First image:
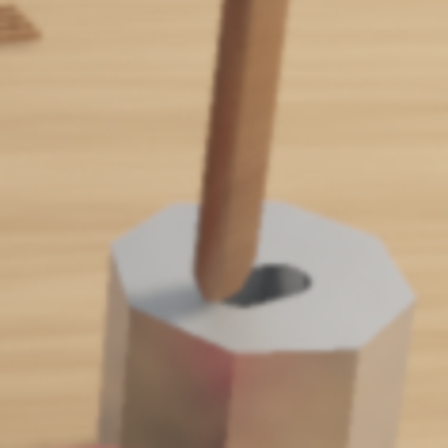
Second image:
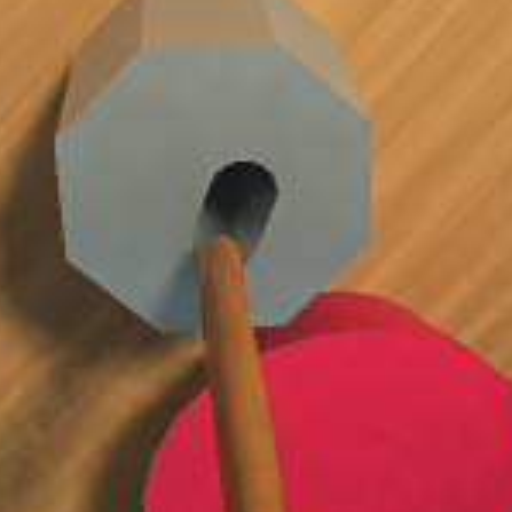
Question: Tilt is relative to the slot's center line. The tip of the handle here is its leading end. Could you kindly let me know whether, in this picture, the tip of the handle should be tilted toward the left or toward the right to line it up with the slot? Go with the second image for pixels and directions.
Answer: The tip should be tilted toward the right.

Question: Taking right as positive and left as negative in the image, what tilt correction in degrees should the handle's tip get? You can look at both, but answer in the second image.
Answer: 2°

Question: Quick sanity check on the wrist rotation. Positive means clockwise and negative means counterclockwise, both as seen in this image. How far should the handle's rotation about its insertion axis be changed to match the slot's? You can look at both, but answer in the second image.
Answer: 18°

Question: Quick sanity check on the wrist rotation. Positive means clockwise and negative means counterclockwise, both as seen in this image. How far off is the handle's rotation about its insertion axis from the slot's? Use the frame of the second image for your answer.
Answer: -18°

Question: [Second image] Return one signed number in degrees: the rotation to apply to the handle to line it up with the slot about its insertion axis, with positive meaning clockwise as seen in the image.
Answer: 18

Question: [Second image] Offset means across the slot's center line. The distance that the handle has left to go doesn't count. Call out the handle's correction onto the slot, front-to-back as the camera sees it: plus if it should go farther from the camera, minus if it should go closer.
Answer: -5.3 mm

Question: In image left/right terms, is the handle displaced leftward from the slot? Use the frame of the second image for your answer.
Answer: Yes

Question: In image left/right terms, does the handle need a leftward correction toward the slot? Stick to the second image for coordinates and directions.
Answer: No
